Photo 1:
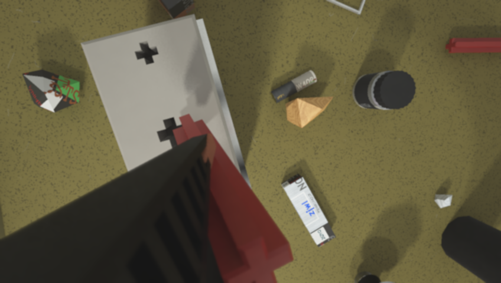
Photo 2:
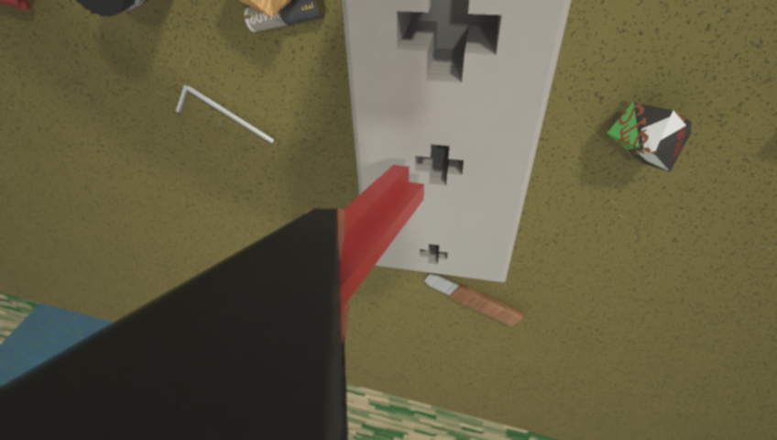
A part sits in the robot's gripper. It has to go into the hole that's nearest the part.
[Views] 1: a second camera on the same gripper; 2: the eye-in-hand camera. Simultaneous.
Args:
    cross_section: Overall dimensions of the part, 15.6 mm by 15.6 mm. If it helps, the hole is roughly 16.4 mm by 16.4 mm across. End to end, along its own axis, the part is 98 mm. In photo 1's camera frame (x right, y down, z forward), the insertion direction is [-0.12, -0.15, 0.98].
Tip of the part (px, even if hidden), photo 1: (189, 128)
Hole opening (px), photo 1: (173, 132)
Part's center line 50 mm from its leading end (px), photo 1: (210, 171)
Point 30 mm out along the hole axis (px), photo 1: (163, 140)
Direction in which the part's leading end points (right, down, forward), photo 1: [-0.34, -0.34, 0.87]
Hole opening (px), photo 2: (438, 165)
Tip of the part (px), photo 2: (401, 187)
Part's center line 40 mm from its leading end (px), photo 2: (349, 245)
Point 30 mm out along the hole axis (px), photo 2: (427, 224)
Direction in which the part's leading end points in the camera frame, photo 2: [0.35, -0.42, 0.84]
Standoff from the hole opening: 13 mm
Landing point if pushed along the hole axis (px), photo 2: (408, 164)
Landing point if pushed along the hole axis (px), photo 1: (191, 126)

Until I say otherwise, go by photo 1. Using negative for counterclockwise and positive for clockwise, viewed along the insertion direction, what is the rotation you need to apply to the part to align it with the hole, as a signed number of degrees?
+3°

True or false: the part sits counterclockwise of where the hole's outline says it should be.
True.

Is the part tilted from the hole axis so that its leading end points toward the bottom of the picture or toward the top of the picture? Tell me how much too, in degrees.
Up, 12 degrees

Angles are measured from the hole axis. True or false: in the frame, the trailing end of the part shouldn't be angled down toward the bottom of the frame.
True

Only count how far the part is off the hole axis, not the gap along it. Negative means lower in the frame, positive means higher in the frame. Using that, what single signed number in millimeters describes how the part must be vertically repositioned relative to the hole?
-3 mm

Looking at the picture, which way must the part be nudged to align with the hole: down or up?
Down

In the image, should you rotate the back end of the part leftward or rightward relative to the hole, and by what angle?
Leftward, 13°

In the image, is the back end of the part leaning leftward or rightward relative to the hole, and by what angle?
Rightward, 13°

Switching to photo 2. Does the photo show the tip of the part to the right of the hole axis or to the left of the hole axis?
Left

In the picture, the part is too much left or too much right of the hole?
Too much left
